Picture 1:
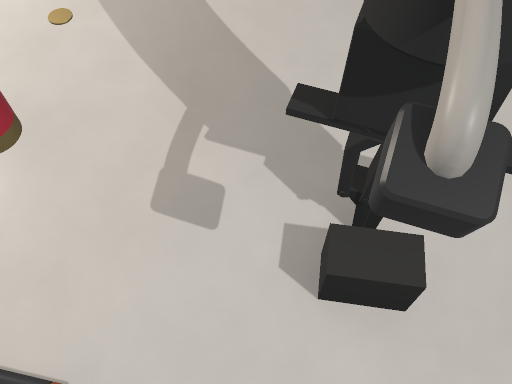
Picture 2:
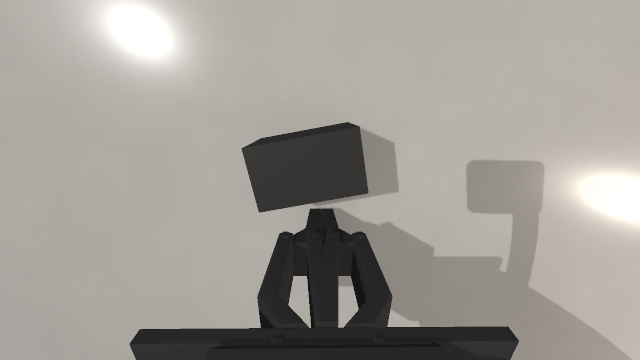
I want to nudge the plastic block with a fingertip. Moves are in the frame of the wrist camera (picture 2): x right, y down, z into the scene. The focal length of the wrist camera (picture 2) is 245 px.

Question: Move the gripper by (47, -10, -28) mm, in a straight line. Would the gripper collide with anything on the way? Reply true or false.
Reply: false
